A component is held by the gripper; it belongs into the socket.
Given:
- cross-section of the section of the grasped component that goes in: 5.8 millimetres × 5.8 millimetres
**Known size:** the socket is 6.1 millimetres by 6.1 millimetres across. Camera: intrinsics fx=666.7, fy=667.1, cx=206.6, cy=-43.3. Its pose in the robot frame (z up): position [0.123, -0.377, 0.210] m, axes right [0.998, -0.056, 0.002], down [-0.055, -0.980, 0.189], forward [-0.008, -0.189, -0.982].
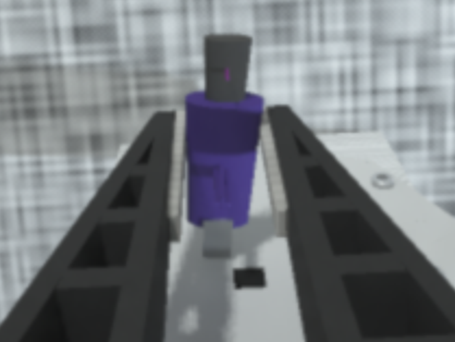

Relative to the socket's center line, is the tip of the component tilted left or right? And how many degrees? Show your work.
Tip at (215, 246)
50 mm back along its center line: (227, 48)
If it were straight, that would be at (202, 16)
The difference has a component of 24.2 px right
At about 5.4 px/mm, that's 24.2 / 5.4 = 4.5 mm
Its back end leans asin(4.5 / 50) = 5° that way, so its tip points left
So: left, 5°

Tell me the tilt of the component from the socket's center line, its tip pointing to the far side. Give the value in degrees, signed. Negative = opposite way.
+16

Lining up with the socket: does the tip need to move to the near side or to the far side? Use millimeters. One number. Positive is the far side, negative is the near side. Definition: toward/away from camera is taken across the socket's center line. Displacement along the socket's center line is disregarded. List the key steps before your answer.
Tip at (215, 246), socket at (249, 277)
Gap along the axis ≈ 1.9 mm
Pushed straight in, it lands at (216, 254)
Its miss has a component of 24.5 px to the far side
Scale that way ≈ 3.16 px/mm
Offset = 24.5 / 3.16 = 7.8 mm
So: -7.8

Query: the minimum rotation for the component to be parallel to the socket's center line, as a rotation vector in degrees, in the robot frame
[-16, 0, 5]

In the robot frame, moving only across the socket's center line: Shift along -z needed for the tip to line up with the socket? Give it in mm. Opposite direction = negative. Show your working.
Move right ≈ 6.5 mm, along [1.00, 0.00, 0.00]
Move to the far side ≈ -7.7 mm, along [0.00, 0.00, -1.00]
z: 6.5 × 0.0 + -7.7 × -1.0 = 7.7 mm
So: -7.7

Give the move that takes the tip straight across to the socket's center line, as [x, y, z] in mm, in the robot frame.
[6.4, 0.0, 7.8]

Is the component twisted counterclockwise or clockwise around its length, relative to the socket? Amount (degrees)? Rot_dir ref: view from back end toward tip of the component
0°

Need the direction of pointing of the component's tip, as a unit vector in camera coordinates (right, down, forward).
[-0.04, 0.89, 0.45]

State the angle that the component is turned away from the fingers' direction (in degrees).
74°

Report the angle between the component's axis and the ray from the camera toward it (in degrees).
40°

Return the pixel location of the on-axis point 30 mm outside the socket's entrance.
(242, 137)

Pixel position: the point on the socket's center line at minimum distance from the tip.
(249, 269)
